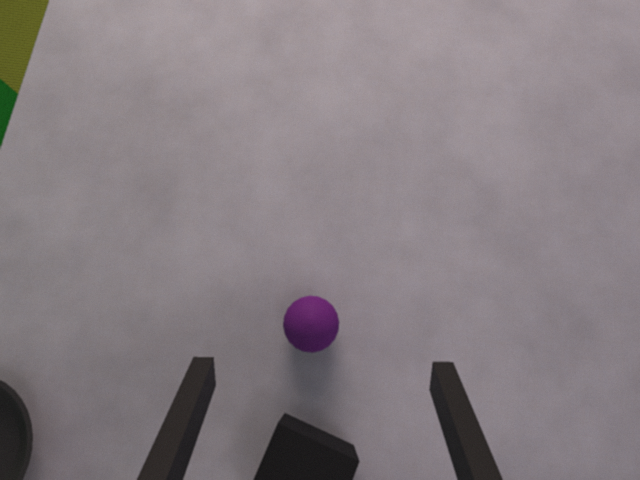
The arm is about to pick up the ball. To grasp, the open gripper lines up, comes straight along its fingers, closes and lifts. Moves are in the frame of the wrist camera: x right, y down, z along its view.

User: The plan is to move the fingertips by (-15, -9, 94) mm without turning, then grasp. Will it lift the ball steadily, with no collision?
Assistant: No.
